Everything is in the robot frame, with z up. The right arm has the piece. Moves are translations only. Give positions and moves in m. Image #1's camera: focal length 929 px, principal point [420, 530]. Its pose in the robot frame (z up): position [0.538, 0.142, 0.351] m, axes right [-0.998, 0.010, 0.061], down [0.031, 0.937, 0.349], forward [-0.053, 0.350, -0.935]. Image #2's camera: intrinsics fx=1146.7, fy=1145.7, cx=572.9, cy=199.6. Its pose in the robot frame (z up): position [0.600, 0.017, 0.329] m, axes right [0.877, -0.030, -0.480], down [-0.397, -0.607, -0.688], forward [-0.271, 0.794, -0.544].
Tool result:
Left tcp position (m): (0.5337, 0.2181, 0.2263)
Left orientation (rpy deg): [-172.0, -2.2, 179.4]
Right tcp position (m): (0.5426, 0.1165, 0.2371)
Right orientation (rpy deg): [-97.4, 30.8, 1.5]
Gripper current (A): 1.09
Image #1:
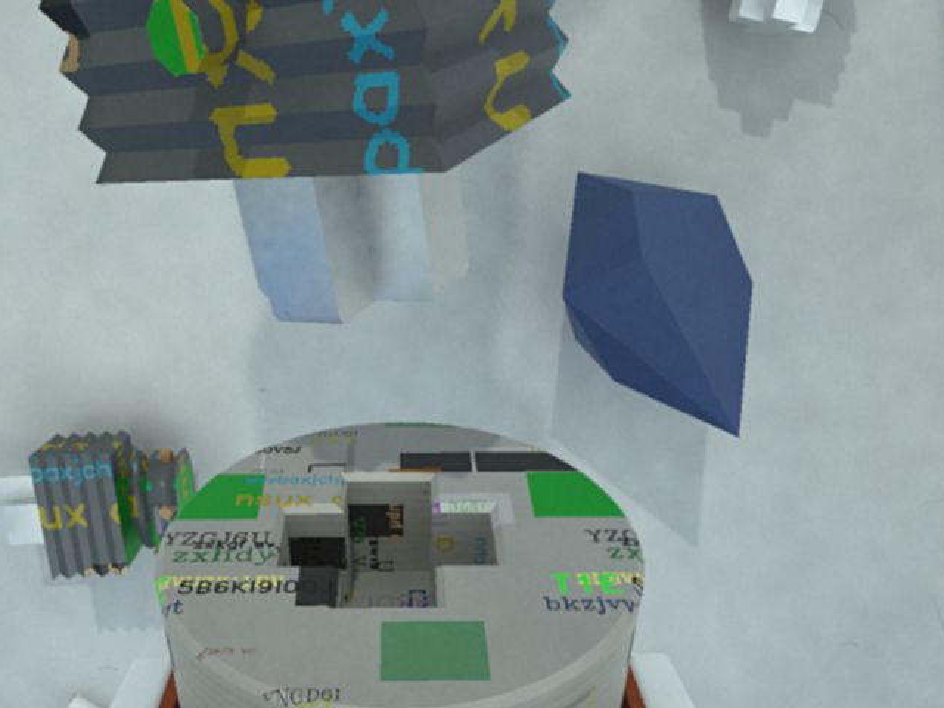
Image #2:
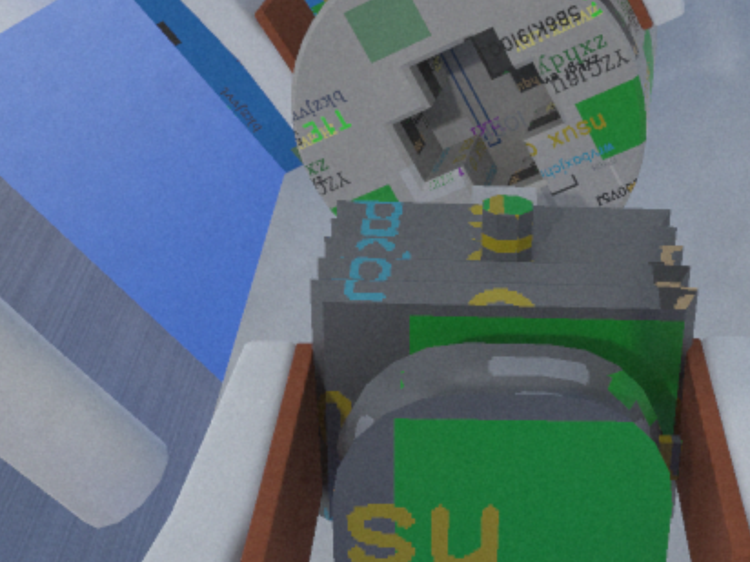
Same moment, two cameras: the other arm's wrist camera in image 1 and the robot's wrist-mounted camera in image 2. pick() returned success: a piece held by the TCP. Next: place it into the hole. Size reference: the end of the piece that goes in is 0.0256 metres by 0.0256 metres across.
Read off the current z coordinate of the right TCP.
0.2371 m
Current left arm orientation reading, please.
[-172.0, -2.2, 179.4]
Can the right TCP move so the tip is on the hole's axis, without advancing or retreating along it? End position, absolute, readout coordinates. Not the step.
(0.5404, 0.1203, 0.2508)
